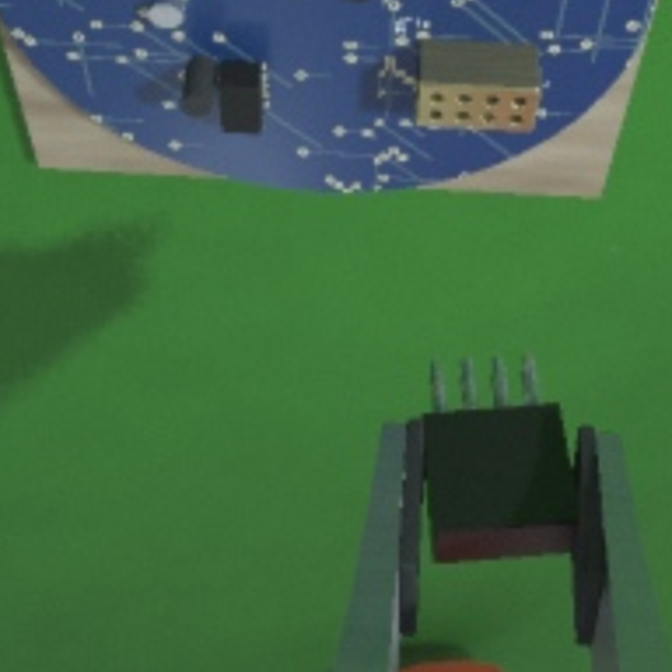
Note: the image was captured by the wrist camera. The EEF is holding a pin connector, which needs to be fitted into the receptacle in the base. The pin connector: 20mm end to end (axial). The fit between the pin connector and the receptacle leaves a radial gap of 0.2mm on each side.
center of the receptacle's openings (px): (476, 109)
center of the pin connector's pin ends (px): (481, 368)
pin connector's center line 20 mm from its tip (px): (505, 542)
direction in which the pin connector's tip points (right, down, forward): [-0.07, -0.71, 0.70]
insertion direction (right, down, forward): [0.03, -0.74, 0.67]
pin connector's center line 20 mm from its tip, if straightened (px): (483, 546)
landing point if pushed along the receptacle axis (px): (478, 134)
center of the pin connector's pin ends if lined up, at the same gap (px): (479, 346)
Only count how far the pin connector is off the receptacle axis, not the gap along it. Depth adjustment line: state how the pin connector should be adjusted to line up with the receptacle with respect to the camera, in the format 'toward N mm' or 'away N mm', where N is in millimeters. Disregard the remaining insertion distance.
toward 5.2 mm
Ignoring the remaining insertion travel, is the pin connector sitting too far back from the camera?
Yes.
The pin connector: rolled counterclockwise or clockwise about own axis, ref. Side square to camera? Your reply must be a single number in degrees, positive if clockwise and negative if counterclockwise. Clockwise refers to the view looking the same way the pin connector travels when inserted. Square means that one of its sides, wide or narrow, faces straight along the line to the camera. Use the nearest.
+6
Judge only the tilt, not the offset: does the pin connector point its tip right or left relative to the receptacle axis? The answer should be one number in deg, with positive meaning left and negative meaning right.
+6
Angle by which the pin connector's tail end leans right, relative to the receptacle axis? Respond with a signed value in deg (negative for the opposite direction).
+6
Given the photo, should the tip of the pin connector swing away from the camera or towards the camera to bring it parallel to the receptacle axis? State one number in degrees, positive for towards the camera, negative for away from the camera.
+2
